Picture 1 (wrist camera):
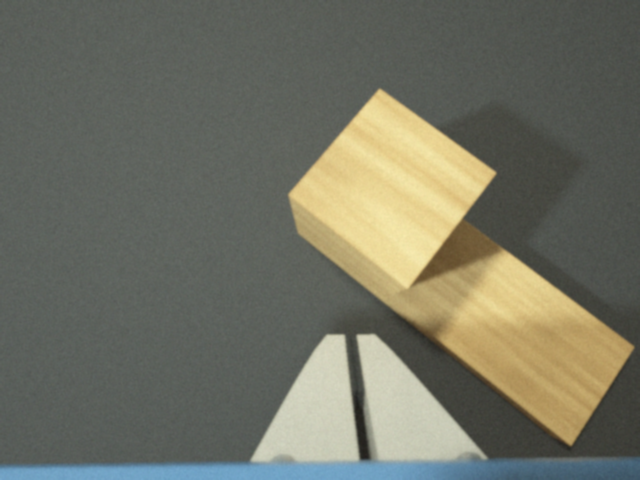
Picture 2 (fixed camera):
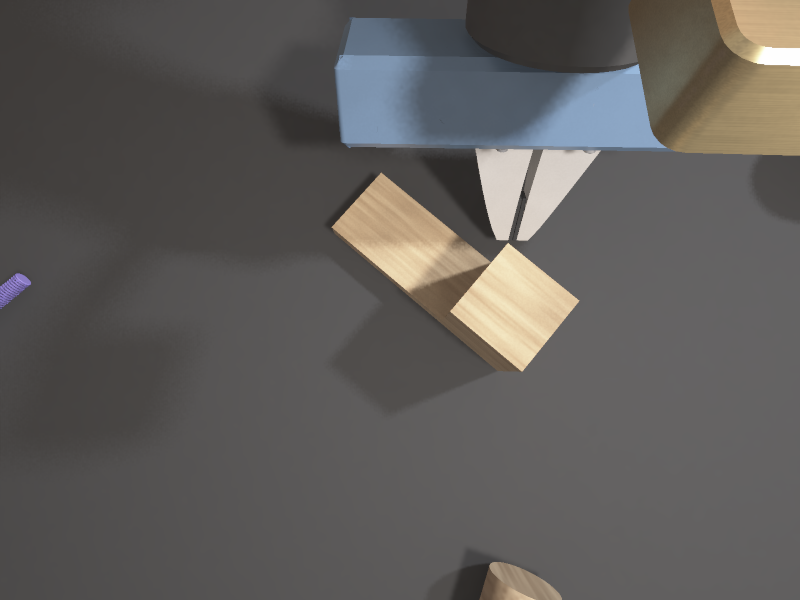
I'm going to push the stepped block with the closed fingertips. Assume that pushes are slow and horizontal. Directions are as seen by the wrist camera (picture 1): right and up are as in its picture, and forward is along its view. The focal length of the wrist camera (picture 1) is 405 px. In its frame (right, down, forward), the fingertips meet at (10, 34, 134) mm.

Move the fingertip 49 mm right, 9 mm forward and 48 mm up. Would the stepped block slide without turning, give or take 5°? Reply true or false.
false

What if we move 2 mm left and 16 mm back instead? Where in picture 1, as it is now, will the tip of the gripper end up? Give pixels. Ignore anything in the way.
(347, 356)
